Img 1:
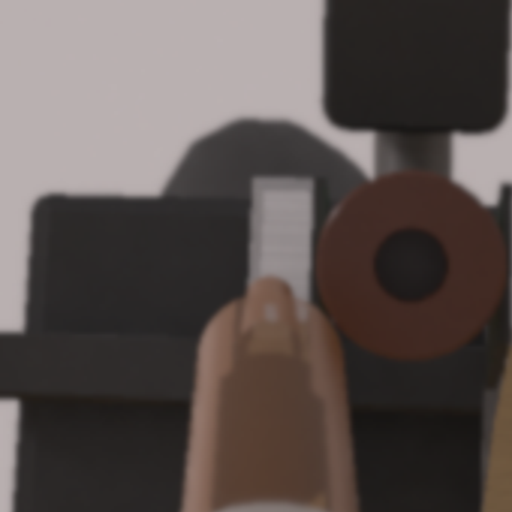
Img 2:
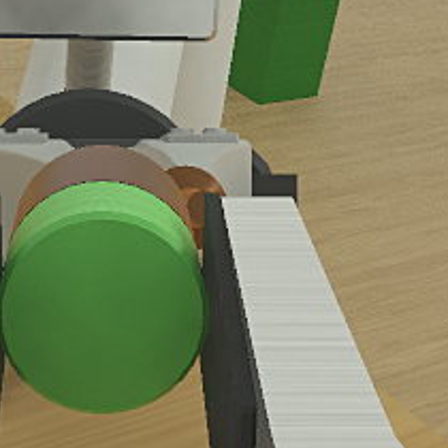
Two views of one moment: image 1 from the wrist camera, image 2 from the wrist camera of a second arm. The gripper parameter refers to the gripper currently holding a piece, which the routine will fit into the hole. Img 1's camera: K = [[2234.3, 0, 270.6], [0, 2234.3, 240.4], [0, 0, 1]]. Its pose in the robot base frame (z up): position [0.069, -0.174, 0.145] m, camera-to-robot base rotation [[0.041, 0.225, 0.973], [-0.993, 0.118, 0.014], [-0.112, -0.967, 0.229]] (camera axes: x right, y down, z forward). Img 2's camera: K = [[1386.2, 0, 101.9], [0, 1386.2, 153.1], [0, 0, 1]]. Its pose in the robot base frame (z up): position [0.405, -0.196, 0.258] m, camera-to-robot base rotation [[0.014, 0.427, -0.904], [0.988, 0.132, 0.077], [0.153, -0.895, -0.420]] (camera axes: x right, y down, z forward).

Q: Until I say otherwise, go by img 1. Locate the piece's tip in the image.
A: (270, 298)
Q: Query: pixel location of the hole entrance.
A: (411, 265)
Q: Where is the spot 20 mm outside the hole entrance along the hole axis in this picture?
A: (411, 266)
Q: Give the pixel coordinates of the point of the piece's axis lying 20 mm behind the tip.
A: (270, 371)
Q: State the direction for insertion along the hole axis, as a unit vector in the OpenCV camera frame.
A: [0.06, 0.01, 1.00]
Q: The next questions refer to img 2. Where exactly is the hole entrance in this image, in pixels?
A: (102, 229)
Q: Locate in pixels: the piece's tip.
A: (203, 207)
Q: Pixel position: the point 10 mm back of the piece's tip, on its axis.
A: (192, 208)
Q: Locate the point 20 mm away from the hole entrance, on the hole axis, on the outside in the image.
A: (102, 183)
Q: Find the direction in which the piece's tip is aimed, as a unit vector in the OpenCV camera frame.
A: [0.07, -0.05, -1.00]
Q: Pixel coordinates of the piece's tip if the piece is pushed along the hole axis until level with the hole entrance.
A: (218, 259)
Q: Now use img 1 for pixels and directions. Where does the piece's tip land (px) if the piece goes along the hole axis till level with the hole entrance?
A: (283, 294)
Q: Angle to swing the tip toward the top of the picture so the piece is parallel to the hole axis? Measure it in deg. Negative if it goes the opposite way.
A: -15
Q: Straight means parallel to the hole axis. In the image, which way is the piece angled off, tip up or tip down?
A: Tip up
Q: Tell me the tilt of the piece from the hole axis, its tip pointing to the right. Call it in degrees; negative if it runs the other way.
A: -3
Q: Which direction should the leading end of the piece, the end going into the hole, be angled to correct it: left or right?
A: right
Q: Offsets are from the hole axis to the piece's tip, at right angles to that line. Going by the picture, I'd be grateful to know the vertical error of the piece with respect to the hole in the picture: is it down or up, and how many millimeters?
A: Down, 3 mm
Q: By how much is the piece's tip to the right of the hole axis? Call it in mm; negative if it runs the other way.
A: -12
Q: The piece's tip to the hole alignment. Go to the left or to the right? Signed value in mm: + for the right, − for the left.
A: 12
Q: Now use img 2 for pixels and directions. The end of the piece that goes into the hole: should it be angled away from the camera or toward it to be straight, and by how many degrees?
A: Away from the camera, 15°
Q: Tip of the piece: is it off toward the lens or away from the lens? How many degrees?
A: Toward the lens, 15°
